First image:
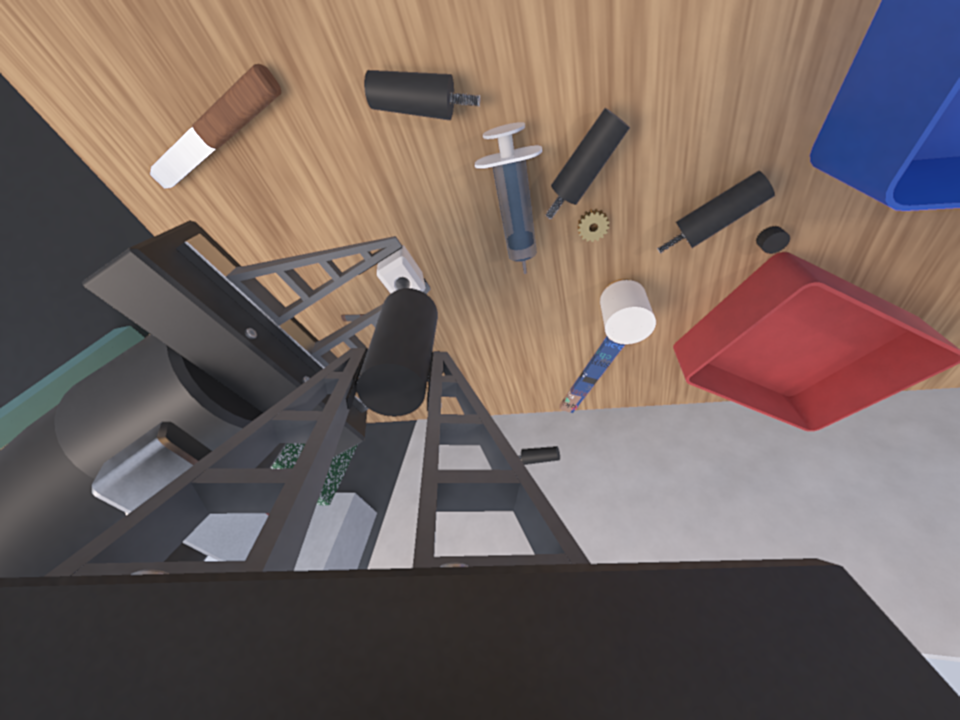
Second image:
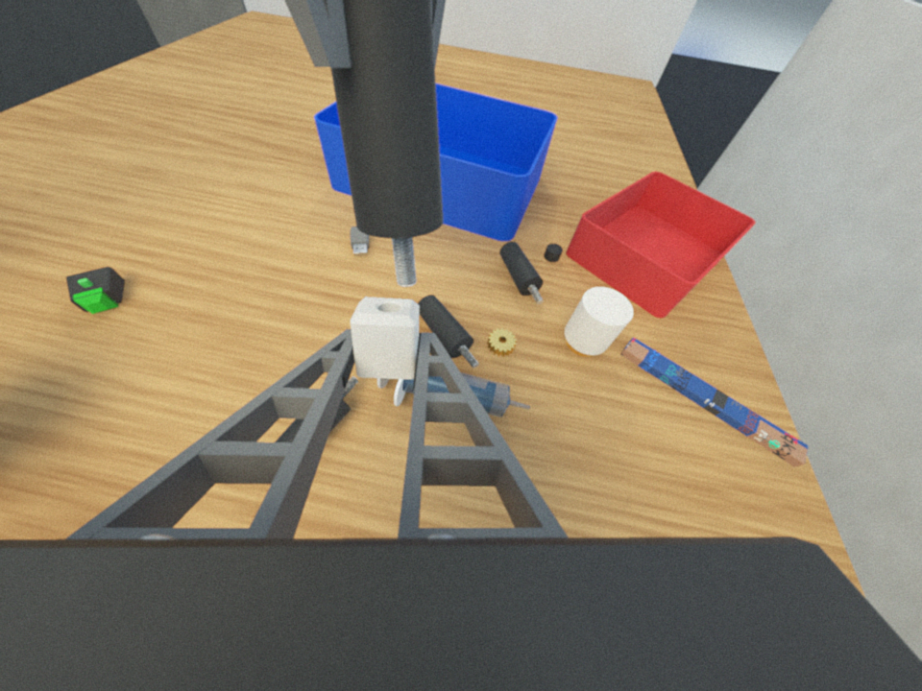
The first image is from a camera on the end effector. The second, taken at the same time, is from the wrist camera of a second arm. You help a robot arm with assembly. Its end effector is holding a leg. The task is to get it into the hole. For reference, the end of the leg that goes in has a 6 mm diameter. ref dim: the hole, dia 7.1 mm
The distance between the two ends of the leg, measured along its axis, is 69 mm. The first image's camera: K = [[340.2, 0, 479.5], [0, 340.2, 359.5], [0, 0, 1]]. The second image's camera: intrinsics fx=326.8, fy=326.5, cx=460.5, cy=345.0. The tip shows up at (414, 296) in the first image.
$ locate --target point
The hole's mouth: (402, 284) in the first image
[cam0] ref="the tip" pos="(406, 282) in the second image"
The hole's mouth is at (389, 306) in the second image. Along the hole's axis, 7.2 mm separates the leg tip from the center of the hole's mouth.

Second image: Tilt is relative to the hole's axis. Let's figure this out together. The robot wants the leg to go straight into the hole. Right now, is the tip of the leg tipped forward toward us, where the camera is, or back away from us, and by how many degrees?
Back away from us, 7 degrees.
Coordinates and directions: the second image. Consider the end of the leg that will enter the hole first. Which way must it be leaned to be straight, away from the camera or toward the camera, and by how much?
Toward the camera, 7°
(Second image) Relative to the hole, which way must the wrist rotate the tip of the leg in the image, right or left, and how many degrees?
Left, 5 degrees
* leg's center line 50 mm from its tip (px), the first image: (400, 356)
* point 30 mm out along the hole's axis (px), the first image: (405, 312)
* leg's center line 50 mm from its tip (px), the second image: (383, 63)
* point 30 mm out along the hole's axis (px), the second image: (385, 200)
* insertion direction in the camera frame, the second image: [-0.08, 0.84, 0.54]
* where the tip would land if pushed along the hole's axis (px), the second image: (407, 303)
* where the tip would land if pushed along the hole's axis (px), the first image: (413, 290)
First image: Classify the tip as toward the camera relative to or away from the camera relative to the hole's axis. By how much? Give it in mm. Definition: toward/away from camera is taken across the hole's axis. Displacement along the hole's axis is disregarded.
away, 3.3 mm
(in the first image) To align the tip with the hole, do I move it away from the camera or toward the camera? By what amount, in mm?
toward, 3.3 mm
